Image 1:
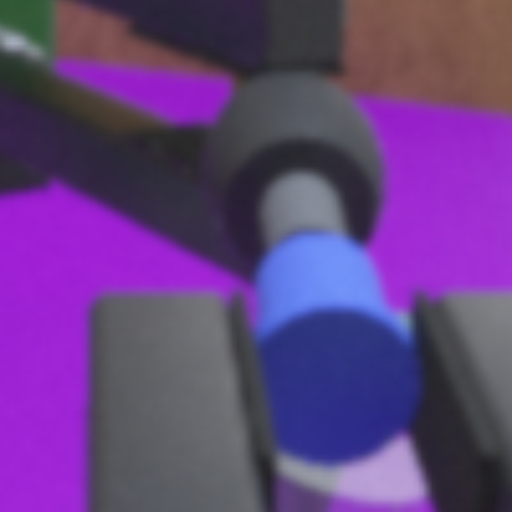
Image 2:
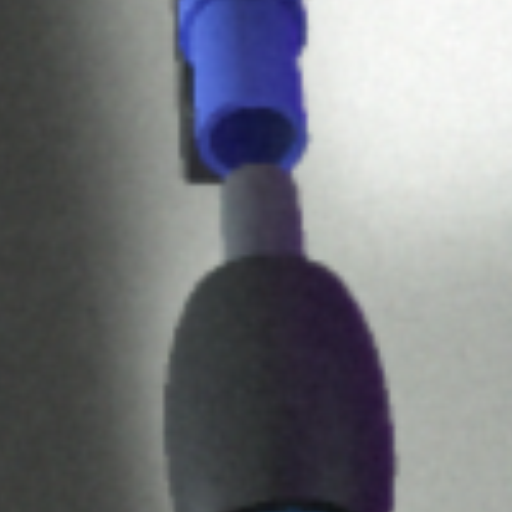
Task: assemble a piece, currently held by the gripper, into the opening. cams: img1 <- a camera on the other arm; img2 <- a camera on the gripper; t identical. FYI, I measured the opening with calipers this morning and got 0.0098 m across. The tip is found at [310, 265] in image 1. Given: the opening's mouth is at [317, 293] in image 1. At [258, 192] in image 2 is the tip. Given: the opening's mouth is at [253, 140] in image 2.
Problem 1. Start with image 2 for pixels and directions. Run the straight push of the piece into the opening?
Yes. It's lined up and straight, so slide it straight in.
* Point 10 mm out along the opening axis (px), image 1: [311, 261]
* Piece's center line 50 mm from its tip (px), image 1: [286, 137]
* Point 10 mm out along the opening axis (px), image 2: [258, 200]
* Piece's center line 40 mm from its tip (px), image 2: [282, 476]
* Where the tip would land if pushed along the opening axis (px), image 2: [254, 139]
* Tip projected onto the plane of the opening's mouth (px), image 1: [315, 294]
